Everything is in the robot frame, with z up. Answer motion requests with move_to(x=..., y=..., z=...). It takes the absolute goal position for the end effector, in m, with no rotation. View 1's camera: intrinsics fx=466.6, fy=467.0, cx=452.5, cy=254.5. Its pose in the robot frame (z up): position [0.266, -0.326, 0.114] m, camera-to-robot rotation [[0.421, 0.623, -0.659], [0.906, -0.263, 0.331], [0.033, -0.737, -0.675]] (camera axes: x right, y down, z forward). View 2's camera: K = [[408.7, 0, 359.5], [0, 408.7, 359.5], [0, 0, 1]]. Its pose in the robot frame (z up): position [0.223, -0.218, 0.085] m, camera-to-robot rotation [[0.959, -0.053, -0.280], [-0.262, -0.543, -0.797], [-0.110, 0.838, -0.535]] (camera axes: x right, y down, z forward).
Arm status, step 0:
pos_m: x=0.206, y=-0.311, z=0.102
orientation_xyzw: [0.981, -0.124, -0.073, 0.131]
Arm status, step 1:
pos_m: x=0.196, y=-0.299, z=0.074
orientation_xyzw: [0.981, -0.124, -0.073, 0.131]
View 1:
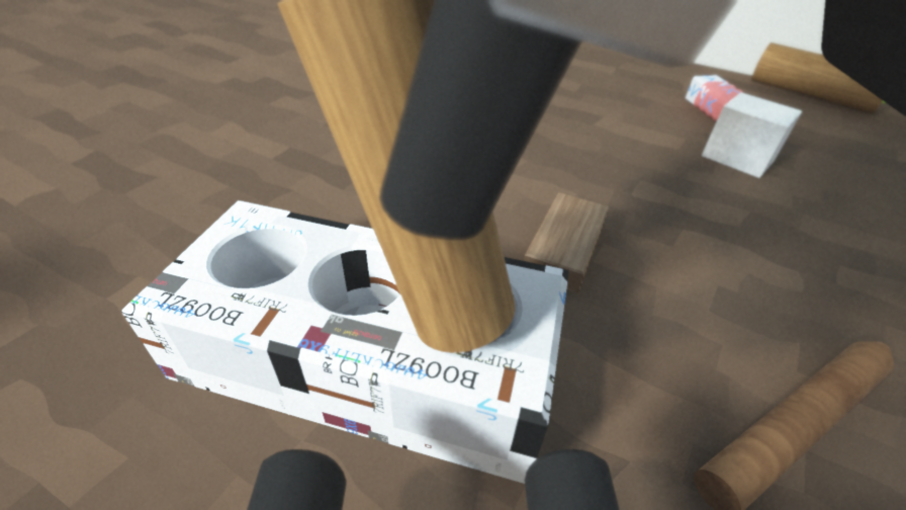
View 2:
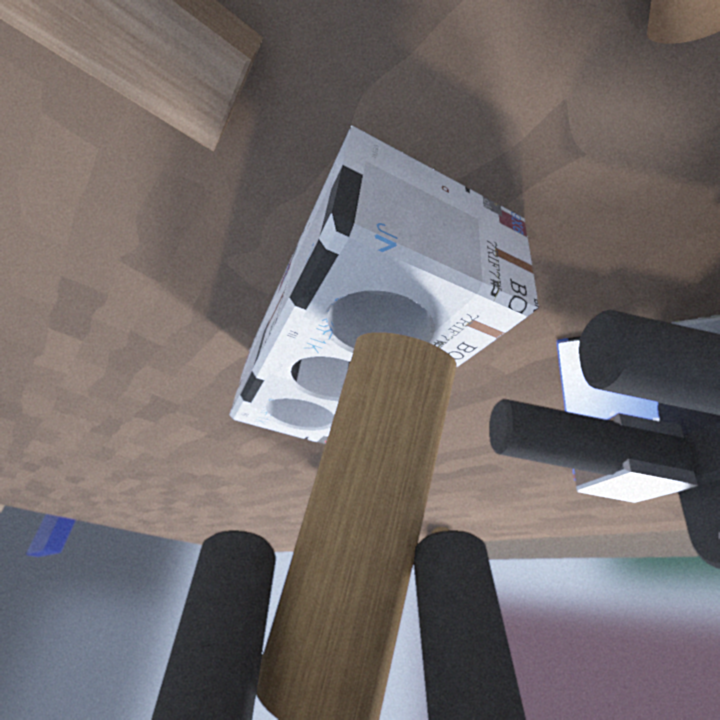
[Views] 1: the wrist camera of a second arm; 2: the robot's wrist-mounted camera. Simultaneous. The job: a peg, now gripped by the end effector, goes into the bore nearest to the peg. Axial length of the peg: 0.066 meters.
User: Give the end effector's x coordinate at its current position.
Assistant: 0.196
